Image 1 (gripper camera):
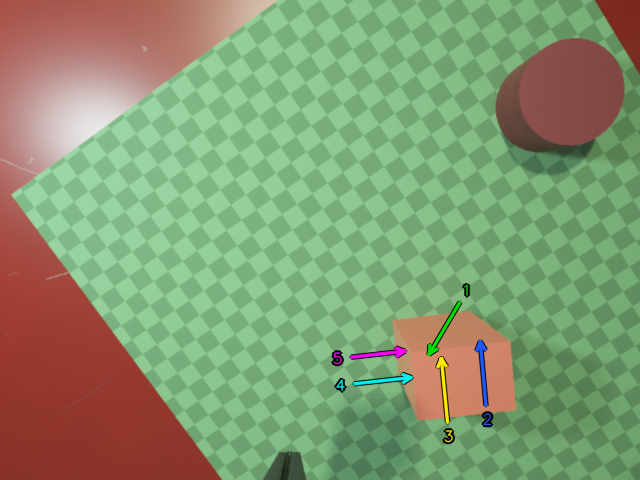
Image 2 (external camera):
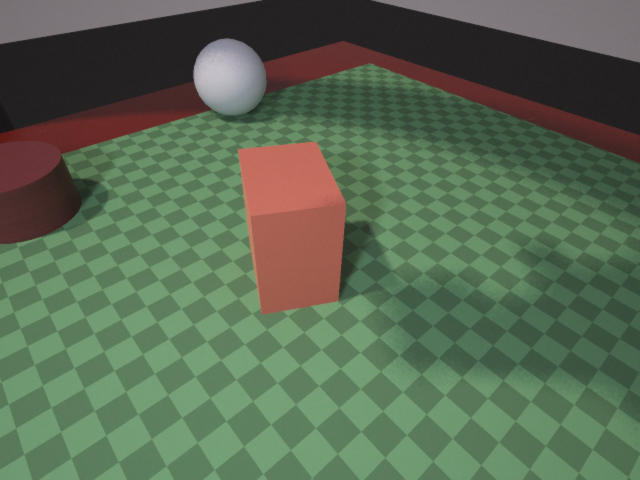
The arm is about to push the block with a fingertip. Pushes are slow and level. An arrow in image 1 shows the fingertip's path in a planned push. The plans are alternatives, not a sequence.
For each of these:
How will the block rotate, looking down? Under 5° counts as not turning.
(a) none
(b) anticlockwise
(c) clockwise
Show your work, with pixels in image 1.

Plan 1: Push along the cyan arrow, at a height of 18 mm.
Center of mass: [446, 359]
Path: [354, 383] to [411, 377]
Looking along the push, its line passes 17 mm right of the center of mass.
Pushing on the right turns it counterclockwise.
Answer: b

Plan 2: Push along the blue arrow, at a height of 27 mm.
Center of mass: [446, 359]
Path: [485, 405] to [480, 341]
Looking along the push, its line passes 26 mm right of the center of mass.
Pushing on the right turns it counterclockwise.
Answer: b
